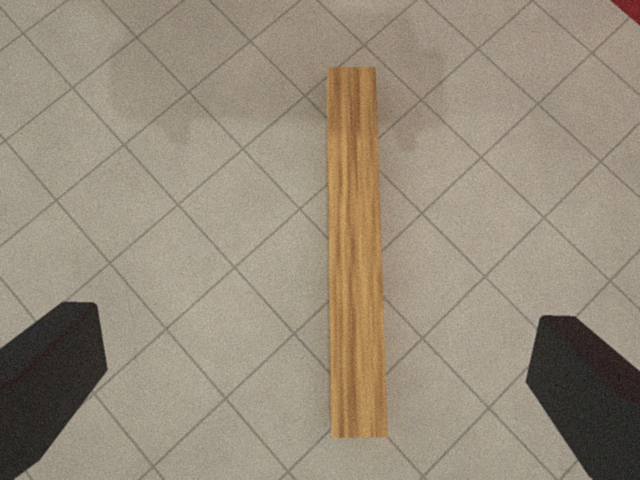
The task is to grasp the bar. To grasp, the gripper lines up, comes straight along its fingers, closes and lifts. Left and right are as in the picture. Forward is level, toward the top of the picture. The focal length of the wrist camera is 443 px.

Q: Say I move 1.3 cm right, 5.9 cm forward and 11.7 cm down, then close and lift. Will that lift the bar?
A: Yes

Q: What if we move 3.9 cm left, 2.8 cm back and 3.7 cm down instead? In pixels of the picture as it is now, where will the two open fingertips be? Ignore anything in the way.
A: [29, 422] and [365, 432]
